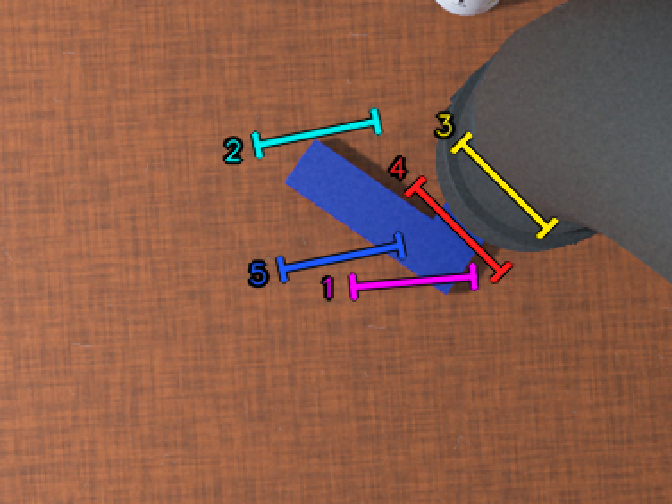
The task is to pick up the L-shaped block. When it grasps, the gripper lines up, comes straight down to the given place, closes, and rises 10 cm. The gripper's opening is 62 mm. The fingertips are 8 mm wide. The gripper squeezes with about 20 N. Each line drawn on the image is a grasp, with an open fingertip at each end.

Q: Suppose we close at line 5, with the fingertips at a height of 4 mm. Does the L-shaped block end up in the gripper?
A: No.
